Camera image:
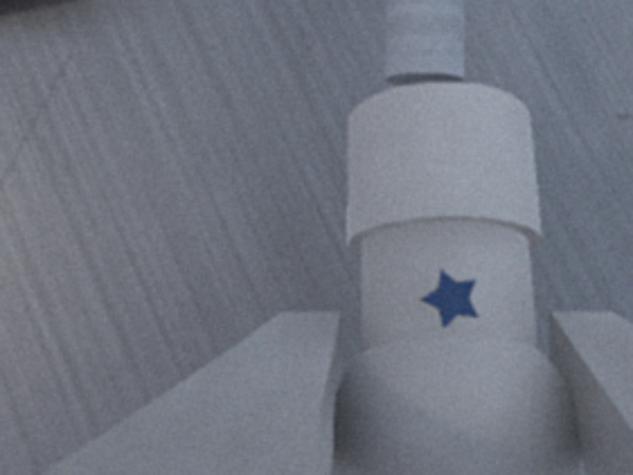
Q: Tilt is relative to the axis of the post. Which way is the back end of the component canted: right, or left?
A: It's canted right.
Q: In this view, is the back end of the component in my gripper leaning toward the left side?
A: No
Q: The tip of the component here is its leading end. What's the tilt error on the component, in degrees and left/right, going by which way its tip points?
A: 2° left
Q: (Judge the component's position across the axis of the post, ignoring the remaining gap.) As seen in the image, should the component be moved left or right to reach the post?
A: Left
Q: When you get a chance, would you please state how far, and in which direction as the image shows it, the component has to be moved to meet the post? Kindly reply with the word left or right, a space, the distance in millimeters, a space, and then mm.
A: left 1.4 mm
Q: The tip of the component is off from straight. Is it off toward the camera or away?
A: away
